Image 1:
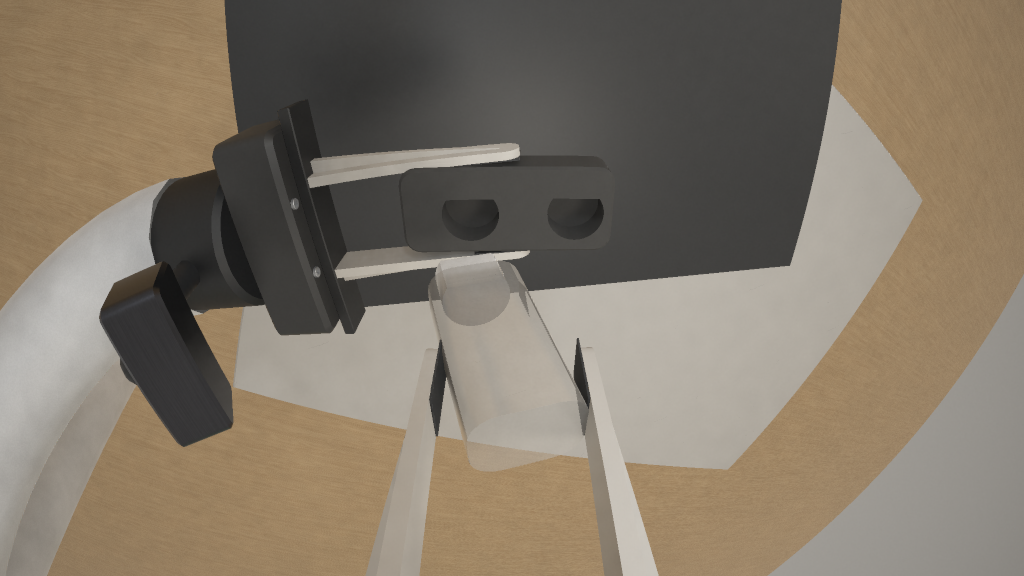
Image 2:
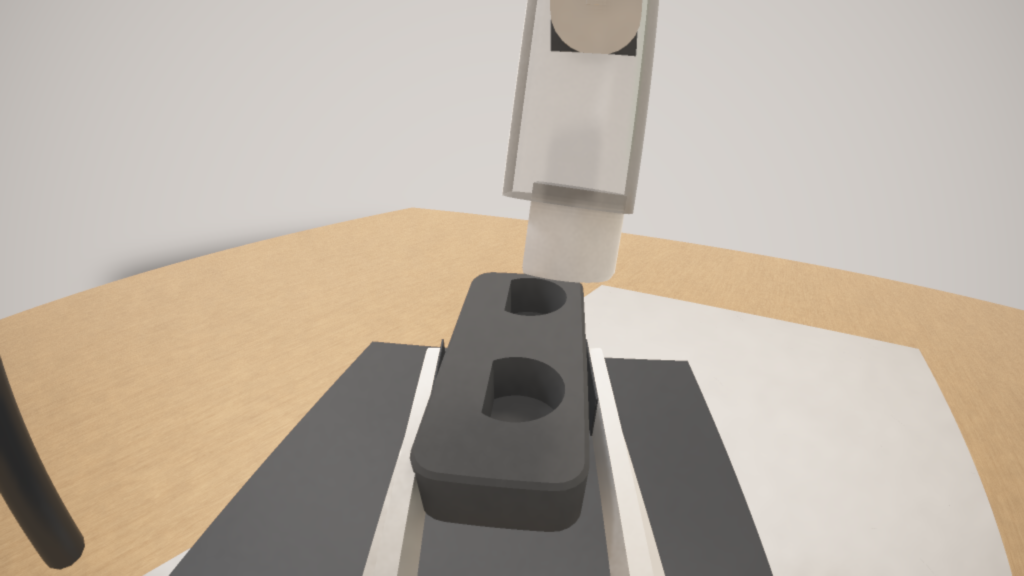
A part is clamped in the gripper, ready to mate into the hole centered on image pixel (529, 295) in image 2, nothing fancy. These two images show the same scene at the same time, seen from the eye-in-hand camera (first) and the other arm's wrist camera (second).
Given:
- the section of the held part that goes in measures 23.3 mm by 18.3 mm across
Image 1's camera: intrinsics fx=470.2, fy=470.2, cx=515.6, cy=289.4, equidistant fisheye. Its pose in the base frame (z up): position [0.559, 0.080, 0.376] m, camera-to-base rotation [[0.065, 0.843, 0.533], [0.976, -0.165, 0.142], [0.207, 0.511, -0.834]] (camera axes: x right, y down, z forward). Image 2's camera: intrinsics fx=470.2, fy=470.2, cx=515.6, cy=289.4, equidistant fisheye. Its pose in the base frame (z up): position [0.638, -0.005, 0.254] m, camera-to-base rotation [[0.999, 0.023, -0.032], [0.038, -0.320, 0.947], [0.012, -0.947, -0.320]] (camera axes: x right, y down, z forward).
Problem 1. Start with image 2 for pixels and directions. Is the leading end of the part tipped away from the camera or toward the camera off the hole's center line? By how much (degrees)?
toward, 15.5°
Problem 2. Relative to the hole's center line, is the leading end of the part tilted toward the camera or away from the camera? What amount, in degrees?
toward, 15.5°
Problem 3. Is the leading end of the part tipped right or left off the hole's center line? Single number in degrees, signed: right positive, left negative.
-6.0
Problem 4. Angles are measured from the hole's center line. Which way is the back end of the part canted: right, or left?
It's canted right.
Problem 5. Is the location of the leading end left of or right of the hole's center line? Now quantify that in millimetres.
right, 6.7 mm
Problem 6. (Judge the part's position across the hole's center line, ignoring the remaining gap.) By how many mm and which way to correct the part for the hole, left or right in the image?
6.7 mm left
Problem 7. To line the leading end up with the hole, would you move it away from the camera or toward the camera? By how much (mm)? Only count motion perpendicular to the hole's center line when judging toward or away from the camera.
away, 43.6 mm
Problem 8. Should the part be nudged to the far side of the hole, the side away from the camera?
Yes
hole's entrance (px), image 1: (575, 214)
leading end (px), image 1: (466, 271)
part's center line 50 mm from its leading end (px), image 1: (502, 370)
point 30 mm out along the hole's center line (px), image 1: (586, 246)
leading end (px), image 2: (557, 268)
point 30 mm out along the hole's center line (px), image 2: (531, 206)
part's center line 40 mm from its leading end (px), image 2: (583, 72)
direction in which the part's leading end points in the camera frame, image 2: [-0.12, 0.96, 0.25]
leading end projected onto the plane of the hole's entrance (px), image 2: (550, 387)
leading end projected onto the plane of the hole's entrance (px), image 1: (472, 233)
